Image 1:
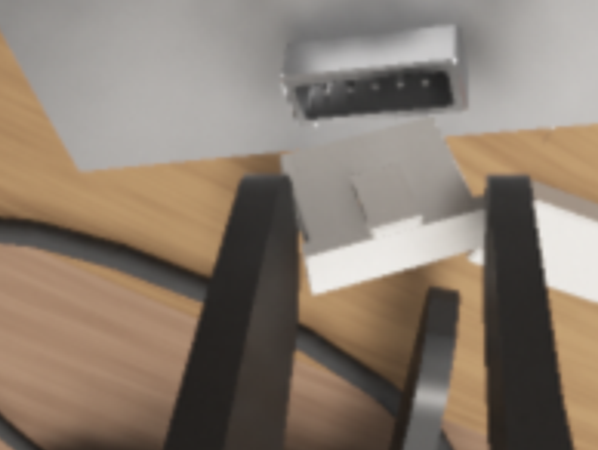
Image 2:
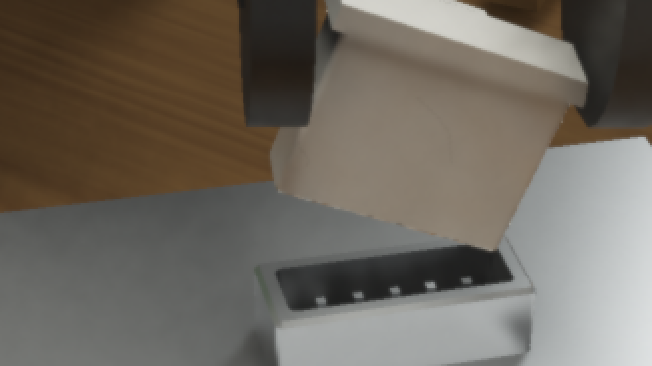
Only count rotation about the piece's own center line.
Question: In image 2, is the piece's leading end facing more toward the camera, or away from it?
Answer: Away
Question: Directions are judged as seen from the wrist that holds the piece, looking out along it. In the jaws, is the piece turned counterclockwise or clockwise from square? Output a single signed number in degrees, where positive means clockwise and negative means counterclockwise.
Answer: -2
